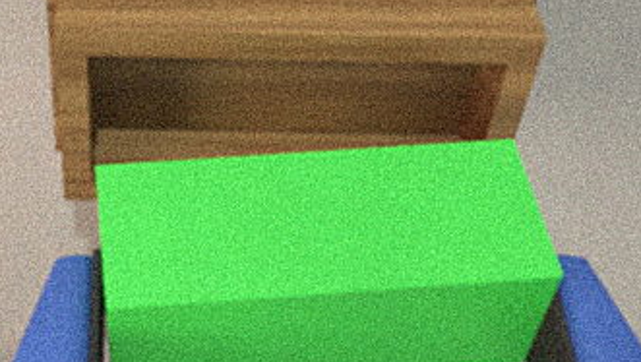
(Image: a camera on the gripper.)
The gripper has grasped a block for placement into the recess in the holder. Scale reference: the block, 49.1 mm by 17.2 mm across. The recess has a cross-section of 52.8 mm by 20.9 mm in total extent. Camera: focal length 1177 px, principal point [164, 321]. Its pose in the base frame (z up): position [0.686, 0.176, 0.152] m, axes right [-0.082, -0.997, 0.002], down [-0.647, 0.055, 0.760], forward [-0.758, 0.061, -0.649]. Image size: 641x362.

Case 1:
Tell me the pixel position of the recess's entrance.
[289, 124]

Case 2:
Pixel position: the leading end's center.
[299, 200]

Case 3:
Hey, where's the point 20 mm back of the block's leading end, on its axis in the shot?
[327, 333]

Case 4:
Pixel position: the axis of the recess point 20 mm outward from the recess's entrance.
[301, 232]

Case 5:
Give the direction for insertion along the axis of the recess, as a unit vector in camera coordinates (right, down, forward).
[0.00, -0.76, 0.65]

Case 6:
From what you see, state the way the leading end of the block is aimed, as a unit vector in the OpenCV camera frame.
[-0.09, -0.81, 0.58]

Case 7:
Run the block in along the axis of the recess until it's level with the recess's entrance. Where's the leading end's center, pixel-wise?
[290, 118]

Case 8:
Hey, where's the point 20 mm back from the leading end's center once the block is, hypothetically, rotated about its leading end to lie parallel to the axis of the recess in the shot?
[313, 325]

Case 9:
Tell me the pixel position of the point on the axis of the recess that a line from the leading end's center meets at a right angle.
[298, 207]

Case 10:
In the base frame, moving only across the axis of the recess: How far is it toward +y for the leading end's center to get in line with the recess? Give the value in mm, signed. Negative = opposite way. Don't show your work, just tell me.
0.1

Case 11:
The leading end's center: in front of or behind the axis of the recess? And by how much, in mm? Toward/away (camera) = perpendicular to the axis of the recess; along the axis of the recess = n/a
In front, 1.1 mm

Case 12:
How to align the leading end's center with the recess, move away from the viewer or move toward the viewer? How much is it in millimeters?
Away, 1.1 mm

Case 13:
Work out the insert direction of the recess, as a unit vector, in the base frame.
[0.00, 0.00, -1.00]

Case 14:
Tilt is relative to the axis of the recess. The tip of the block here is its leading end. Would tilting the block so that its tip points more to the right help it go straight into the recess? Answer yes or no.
yes

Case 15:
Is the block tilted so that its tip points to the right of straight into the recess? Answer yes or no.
no

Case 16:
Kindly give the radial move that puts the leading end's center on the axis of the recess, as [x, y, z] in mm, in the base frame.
[-1.1, 0.1, 0.0]

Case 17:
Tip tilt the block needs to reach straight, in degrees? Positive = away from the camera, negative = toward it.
+5°

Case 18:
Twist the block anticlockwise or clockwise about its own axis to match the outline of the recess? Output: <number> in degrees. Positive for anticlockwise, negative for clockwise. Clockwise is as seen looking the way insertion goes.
-1

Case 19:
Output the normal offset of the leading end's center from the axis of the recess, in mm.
1.1 mm

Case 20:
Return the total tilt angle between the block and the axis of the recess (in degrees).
7°
